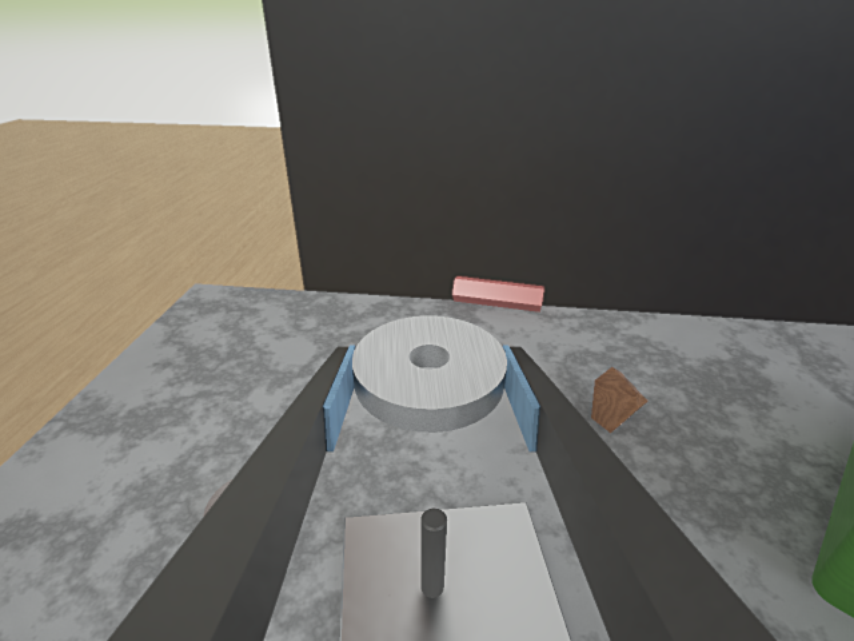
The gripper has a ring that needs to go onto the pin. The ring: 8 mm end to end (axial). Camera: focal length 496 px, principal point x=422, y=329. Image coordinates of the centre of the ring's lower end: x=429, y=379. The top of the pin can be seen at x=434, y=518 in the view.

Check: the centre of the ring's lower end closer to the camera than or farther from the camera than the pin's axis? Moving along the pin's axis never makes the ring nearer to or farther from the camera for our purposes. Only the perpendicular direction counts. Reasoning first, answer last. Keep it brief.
Bottom at x=429, y=379, pin at x=434, y=518
Gap along the axis ≈ 65.8 mm
Pushed straight on, it lands at x=427, y=522
Its miss has a component of 5.0 px closer to the camera
Scale that way ≈ 2.44 px/mm
Offset = 5.0 / 2.44 = 2.0 mm
So: Closer
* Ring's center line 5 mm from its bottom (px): x=429, y=365
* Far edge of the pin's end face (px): x=434, y=508
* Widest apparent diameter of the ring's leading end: 150 px
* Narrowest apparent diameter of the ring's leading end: 96 px
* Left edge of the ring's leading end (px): x=355, y=377
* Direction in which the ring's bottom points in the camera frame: [0.00, 0.83, 0.55]
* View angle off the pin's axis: 36°
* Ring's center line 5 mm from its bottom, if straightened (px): x=429, y=365
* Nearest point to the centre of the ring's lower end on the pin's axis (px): x=437, y=374
